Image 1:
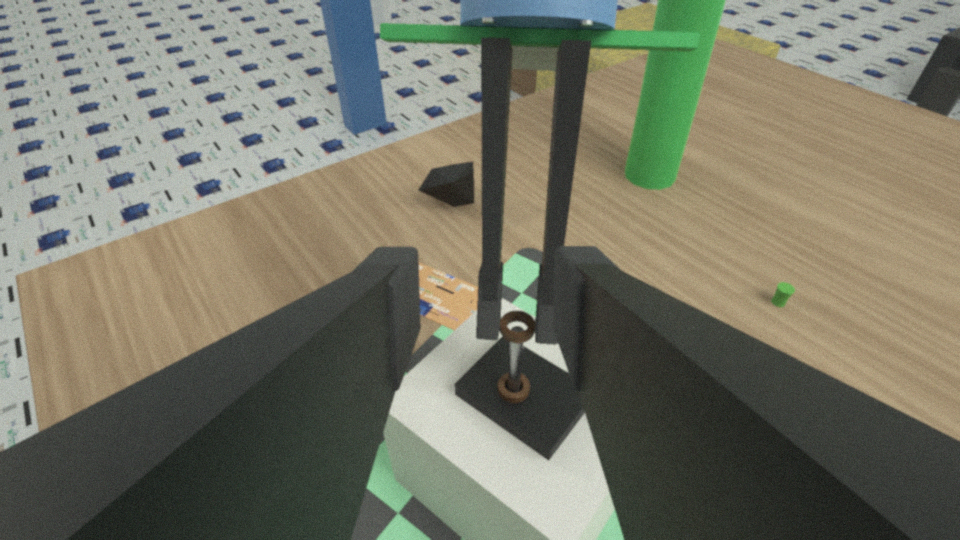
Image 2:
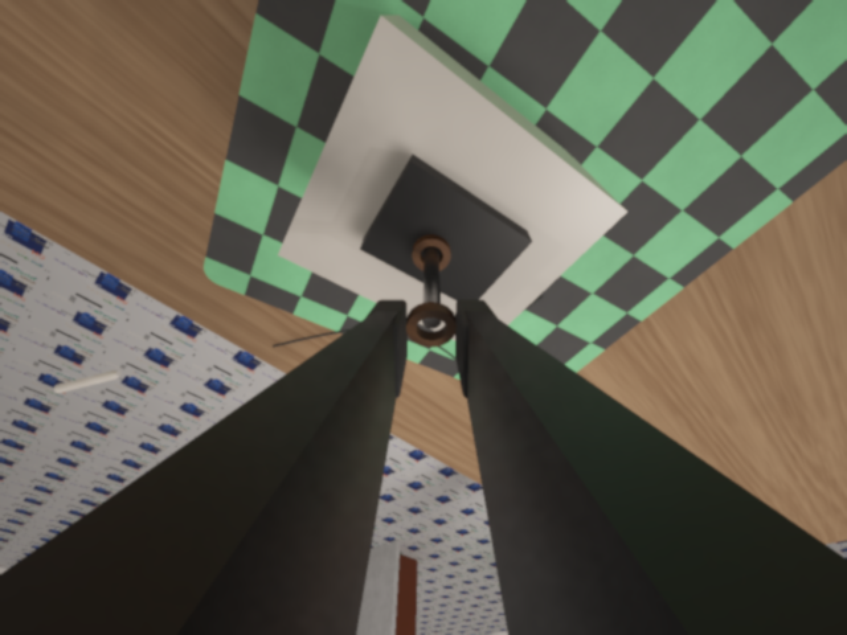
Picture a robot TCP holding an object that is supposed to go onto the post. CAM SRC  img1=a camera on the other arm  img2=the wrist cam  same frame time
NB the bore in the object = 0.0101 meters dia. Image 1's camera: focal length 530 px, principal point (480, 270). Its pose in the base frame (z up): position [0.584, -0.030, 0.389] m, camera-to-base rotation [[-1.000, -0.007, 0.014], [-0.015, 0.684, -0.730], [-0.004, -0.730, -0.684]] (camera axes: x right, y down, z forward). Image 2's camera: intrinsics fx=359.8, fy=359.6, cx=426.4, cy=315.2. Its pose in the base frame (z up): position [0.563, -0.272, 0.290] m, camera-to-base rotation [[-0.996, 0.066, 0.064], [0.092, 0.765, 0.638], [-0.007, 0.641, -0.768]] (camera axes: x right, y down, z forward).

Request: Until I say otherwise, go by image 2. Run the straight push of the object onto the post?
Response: Yes. It's lined up and straight, so guide it straight on.
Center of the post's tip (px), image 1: (517, 331)
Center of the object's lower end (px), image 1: (517, 329)
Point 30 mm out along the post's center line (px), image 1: (520, 285)
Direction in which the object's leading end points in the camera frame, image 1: [0.00, 0.73, 0.69]
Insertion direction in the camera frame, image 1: [0.00, 0.73, 0.68]
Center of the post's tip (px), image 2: (431, 321)
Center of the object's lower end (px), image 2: (431, 320)
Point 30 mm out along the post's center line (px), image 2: (432, 392)
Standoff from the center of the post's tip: 0.2 mm
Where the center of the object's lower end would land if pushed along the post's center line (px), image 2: (431, 320)
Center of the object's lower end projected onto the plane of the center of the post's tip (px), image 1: (517, 330)
